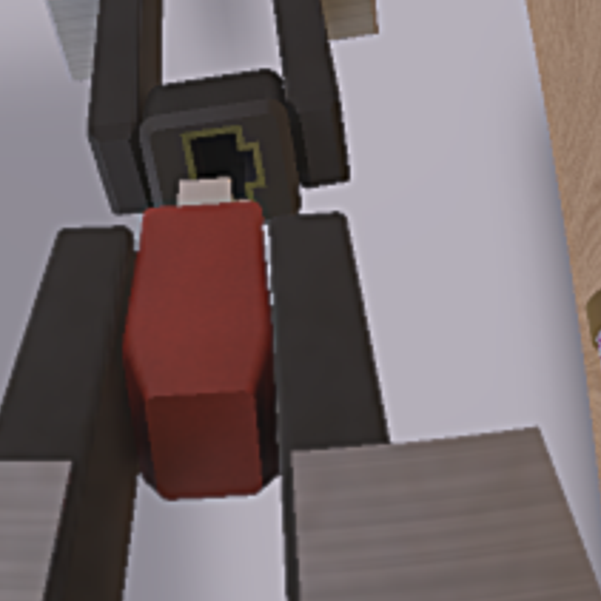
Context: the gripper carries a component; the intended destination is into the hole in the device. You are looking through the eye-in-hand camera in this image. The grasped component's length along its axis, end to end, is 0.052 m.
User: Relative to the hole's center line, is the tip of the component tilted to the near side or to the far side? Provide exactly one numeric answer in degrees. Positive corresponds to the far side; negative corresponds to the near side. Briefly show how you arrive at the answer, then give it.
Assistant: If it were straight, the component would be seen about 27° from end-on
It's seen about 24° from end-on
Its rear end leans 27 - 24 = 3° to the near side, so its tip points to the far side
=> 3
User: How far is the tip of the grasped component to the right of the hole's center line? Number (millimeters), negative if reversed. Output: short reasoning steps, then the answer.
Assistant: Tip at (208, 218), hole at (218, 170)
Gap along the axis ≈ 27.9 mm
Pushed straight in, it lands at (213, 138)
Its miss has a component of 6.9 px left
Scale that way ≈ 6.36 px/mm
Offset = 6.9 / 6.36 = 1.1 mm
=> -1.1
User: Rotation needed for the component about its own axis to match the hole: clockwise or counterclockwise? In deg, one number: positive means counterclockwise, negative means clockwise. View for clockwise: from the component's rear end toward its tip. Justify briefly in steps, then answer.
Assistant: Across its tip, its midline runs from (175, 221) to (241, 216)
Matched to the hole, that would run from (176, 223) to (241, 213)
So it's rolled about 5° clockwise
=> 5
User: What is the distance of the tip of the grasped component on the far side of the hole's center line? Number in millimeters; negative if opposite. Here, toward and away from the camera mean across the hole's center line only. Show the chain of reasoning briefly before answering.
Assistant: Tip at (208, 218), hole at (218, 170)
Gap along the axis ≈ 27.9 mm
Pushed straight in, it lands at (213, 138)
Its miss has a component of 31.9 px to the near side
Scale that way ≈ 5.78 px/mm
Offset = 31.9 / 5.78 = 5.5 mm
=> -5.5
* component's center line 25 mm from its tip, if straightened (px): (202, 318)
